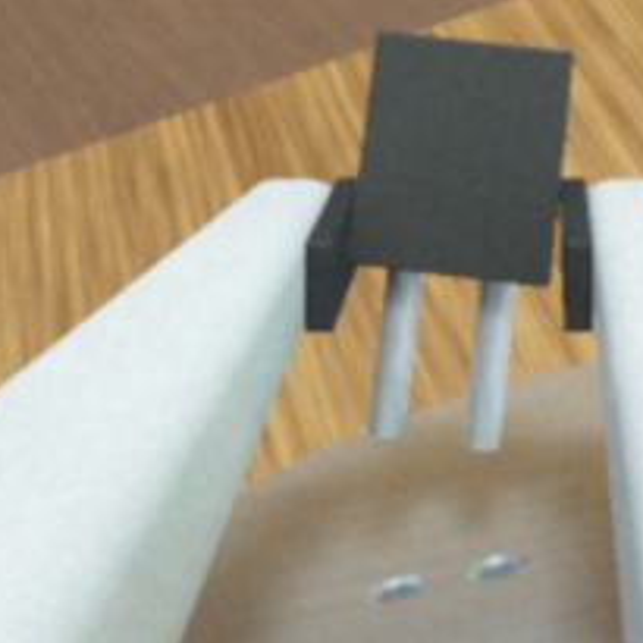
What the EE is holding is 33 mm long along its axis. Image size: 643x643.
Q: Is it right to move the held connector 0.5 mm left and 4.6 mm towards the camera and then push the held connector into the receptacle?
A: Not yet. Tilt the held connector's back end 17.1° left, pivoting on its tip. Roll it 2.5° counterclockwise, as seen from its back end. Then make that move, and guide it straight in.
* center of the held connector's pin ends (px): (432, 439)
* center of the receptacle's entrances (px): (447, 577)
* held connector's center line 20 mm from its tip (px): (461, 191)
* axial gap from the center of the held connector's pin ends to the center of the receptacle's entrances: 9.1 mm
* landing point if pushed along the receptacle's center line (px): (451, 556)
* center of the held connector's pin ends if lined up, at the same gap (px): (428, 455)
